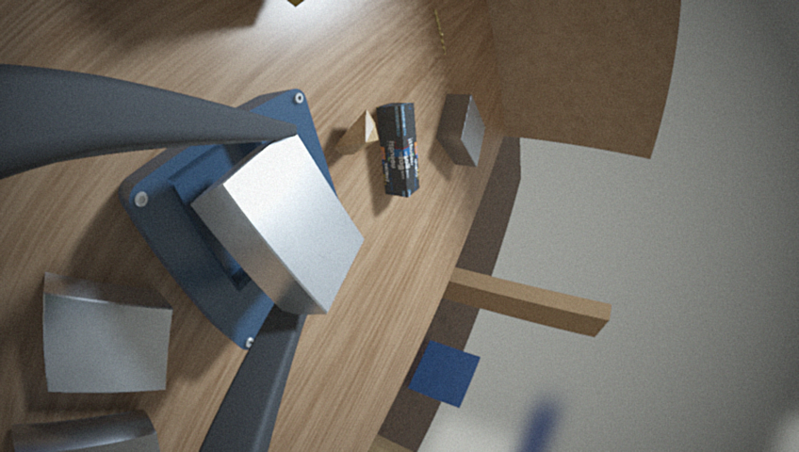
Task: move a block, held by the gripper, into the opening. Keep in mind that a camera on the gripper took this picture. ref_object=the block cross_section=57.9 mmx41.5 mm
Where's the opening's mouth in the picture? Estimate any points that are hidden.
(242, 209)
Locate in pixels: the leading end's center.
(267, 230)
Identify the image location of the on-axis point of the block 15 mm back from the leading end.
(290, 222)
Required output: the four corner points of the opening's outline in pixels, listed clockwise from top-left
(172, 180), (252, 127), (296, 231), (239, 287)
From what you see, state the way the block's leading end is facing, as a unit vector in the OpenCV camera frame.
[-0.86, 0.20, 0.47]
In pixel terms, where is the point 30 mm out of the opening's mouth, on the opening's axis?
(284, 221)
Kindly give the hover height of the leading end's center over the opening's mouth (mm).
17.5 mm
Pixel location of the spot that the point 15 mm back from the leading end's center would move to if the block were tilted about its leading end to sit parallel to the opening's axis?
(290, 237)
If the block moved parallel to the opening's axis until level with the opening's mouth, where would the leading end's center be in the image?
(245, 222)
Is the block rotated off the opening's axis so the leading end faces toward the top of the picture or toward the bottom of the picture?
Down
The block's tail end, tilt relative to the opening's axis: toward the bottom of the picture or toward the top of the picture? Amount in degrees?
Up, 21.8°
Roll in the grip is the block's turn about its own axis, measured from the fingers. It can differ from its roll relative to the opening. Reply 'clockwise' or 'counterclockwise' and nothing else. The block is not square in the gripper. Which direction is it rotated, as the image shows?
counterclockwise
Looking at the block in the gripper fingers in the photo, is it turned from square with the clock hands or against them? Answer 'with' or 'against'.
against
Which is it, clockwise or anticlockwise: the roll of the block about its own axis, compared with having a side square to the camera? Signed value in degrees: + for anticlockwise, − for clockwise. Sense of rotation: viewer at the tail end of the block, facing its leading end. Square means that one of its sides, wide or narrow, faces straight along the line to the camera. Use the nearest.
26.0
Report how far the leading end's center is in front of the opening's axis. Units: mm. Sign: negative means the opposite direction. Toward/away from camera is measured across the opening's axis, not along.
-3.4
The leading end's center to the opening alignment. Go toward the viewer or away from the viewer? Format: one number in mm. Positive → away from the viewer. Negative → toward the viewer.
-3.4
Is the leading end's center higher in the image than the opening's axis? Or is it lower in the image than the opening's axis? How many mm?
Lower, 5.1 mm
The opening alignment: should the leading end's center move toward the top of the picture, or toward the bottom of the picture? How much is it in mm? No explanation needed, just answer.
Up, 5.1 mm
